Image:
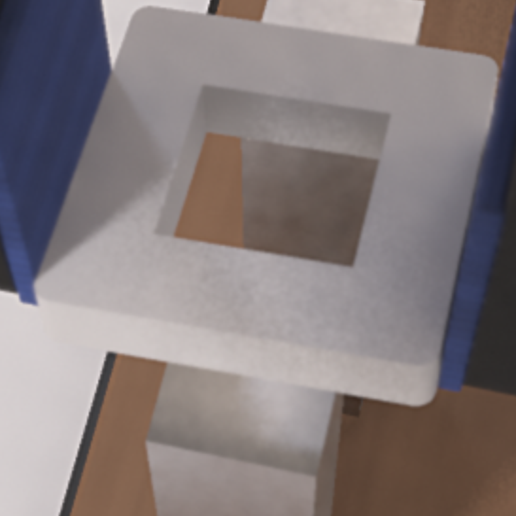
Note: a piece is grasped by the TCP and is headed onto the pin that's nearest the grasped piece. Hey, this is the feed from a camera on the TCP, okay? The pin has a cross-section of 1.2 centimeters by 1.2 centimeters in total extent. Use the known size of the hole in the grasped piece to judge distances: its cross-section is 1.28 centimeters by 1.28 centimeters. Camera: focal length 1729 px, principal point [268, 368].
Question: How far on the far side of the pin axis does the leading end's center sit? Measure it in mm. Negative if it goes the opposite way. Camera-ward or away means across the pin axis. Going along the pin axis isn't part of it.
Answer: +7.5

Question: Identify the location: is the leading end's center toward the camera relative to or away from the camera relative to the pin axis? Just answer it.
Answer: away

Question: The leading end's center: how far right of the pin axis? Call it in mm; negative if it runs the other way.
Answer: +1.8

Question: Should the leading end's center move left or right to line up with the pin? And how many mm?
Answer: left, 1.8 mm

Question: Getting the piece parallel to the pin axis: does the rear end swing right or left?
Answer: right

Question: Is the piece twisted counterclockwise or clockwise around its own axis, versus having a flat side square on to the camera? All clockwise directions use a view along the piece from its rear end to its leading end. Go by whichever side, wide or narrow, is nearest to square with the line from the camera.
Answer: clockwise

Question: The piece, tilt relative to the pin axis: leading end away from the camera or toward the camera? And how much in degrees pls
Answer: toward, 8°

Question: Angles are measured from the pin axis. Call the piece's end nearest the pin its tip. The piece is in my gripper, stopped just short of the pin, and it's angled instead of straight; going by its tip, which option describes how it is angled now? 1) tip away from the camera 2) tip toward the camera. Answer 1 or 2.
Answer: 2

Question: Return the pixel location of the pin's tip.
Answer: [250, 381]

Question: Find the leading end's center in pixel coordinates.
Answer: [276, 218]

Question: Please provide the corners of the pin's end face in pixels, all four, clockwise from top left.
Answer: [187, 290], [351, 323], [316, 476], [145, 441]

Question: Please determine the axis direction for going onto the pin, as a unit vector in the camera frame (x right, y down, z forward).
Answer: [0.00, 0.42, 0.91]

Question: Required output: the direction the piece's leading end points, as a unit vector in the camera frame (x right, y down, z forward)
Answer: [0.02, 0.54, 0.84]

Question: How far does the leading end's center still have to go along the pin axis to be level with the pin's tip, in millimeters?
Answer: 9.6 mm

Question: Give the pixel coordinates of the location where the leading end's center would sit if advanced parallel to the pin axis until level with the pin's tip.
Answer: [275, 286]
